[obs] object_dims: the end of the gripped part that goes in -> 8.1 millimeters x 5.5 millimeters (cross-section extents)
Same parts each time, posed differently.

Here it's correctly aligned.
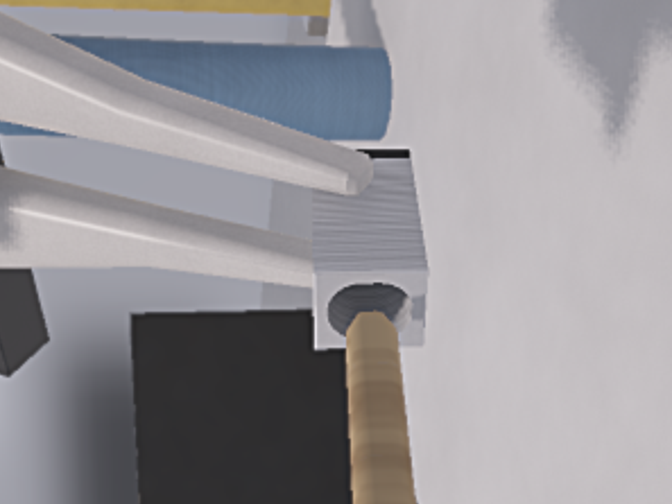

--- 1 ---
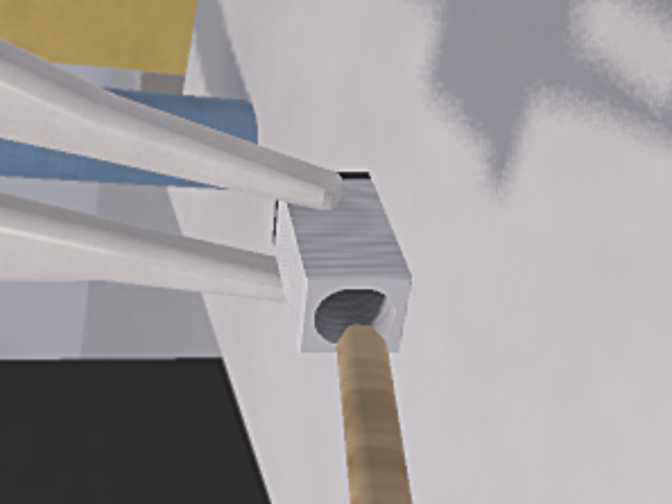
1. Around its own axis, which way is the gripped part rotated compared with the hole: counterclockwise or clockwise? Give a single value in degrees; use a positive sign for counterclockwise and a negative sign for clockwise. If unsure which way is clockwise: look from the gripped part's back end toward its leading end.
-2
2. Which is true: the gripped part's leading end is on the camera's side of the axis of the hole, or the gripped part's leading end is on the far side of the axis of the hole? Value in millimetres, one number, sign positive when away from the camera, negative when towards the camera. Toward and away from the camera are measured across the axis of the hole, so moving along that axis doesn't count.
-2.8
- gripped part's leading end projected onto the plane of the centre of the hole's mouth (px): x=351, y=304

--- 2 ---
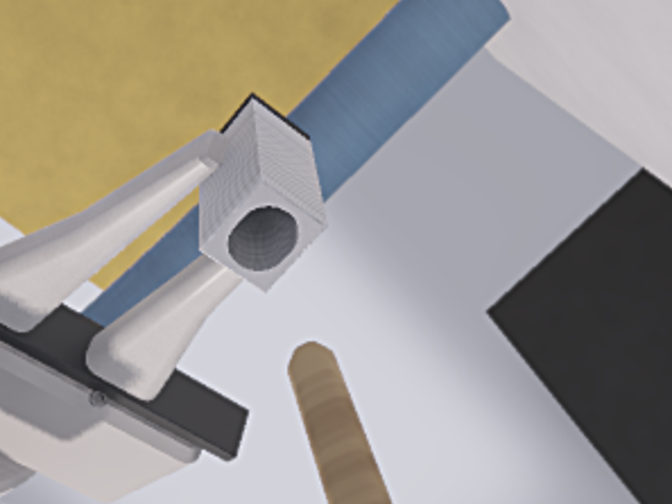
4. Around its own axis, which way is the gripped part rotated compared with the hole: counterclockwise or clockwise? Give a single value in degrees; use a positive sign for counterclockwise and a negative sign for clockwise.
-25
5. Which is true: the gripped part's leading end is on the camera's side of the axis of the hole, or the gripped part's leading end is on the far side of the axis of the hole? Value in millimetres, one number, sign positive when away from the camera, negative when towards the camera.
5.5
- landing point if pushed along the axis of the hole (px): x=294, y=262

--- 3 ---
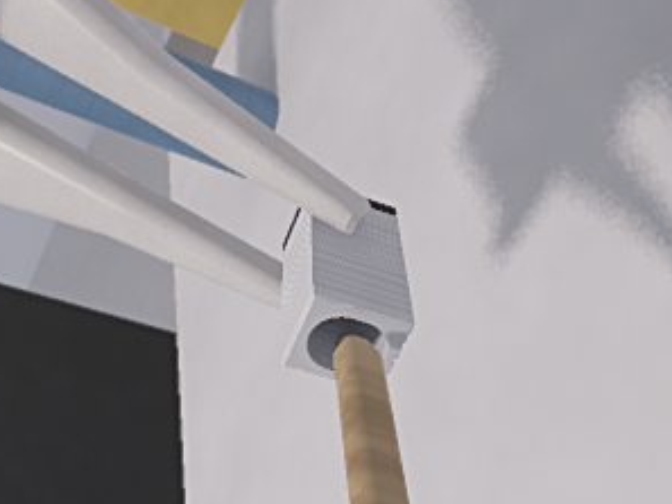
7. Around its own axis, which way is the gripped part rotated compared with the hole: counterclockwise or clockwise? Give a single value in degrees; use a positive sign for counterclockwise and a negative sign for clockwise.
-3
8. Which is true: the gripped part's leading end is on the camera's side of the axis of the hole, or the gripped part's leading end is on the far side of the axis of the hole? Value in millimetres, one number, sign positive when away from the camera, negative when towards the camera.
-3.1
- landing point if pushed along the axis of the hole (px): x=354, y=330

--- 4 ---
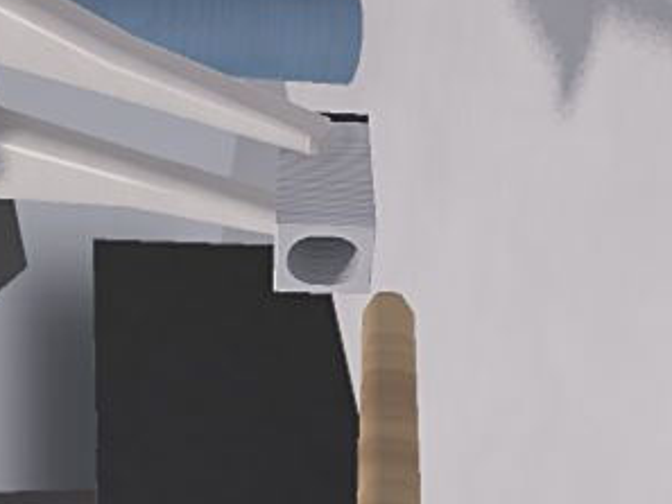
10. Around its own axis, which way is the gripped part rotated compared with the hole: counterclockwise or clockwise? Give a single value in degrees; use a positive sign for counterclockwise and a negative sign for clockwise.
-1
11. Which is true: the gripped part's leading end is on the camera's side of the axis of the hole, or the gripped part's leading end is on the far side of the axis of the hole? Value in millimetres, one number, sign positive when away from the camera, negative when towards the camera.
-11.8
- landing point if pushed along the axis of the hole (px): x=380, y=203

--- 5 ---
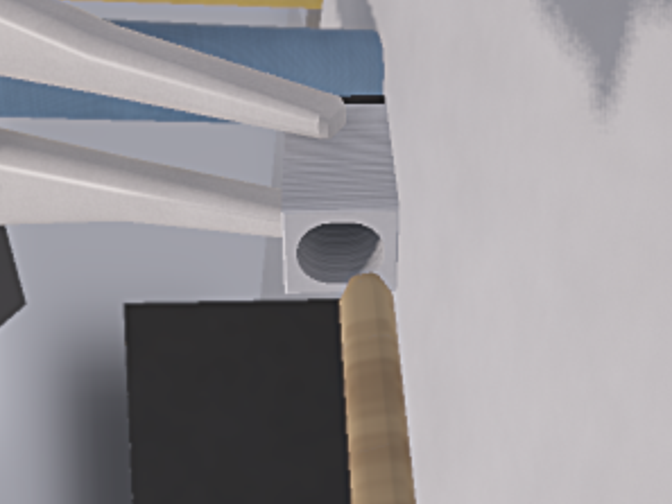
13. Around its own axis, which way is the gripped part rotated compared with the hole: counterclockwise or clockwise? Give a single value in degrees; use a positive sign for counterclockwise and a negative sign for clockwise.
12
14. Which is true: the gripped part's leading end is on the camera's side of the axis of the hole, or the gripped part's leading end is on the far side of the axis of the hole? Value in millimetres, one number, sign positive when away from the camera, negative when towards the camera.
1.3
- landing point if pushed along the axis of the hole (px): x=363, y=259
